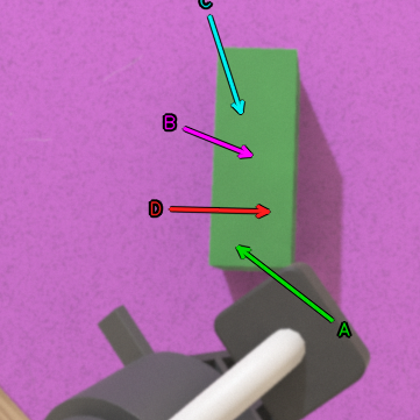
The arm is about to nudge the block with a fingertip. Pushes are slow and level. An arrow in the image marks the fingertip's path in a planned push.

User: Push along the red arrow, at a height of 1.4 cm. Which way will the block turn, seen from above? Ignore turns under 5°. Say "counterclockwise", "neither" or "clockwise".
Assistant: counterclockwise
